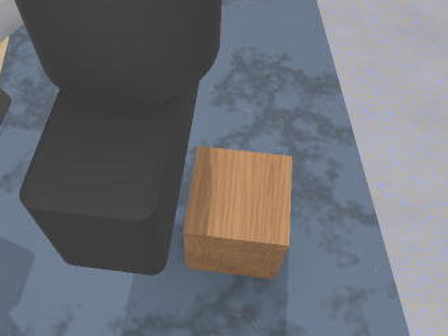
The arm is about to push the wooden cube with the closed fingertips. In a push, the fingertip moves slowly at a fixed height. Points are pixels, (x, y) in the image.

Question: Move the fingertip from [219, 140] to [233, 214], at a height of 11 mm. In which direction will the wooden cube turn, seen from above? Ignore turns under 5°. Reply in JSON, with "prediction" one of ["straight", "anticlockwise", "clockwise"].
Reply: {"prediction": "straight"}
